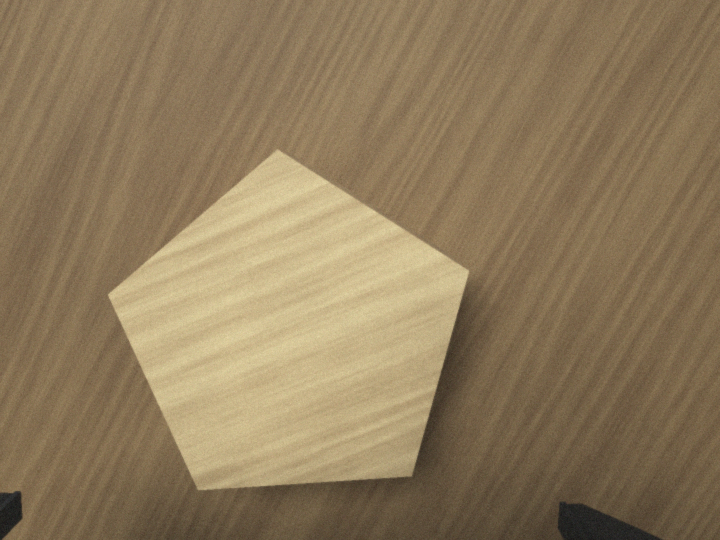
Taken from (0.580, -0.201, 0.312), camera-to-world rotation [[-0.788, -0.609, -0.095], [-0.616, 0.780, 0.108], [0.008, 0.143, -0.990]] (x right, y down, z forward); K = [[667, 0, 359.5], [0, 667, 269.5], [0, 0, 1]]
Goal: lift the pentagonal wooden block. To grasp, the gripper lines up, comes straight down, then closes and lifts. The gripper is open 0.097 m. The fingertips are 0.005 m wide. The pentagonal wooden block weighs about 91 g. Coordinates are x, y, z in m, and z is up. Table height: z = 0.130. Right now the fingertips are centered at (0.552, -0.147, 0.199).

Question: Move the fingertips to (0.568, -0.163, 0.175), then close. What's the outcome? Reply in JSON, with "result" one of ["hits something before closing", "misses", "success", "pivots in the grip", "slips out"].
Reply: {"result": "misses"}
